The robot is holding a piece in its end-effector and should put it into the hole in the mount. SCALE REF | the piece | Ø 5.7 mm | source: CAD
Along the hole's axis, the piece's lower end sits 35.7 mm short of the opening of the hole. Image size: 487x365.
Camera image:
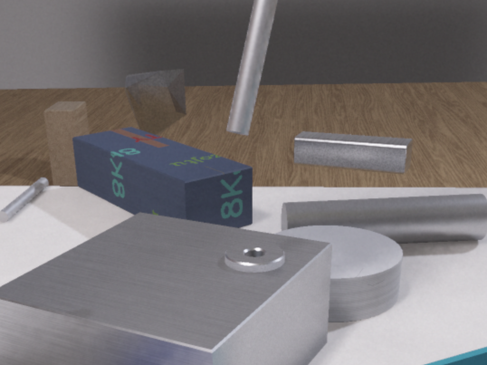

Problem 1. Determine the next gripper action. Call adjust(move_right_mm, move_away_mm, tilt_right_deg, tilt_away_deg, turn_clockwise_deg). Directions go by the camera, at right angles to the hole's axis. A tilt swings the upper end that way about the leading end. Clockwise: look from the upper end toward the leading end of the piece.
adjust(4.6, 7.1, -13, -18, 0)

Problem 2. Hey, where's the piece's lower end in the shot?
(237, 132)

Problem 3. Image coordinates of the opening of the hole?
(254, 252)

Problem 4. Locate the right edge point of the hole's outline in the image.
(265, 252)

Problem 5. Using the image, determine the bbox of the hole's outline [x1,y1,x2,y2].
[244, 248, 265, 256]

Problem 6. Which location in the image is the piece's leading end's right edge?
(248, 135)

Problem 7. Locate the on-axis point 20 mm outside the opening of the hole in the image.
(254, 184)

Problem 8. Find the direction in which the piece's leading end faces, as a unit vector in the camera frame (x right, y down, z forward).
[-0.21, 0.96, 0.19]

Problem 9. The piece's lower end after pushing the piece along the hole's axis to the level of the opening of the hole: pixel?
(238, 262)
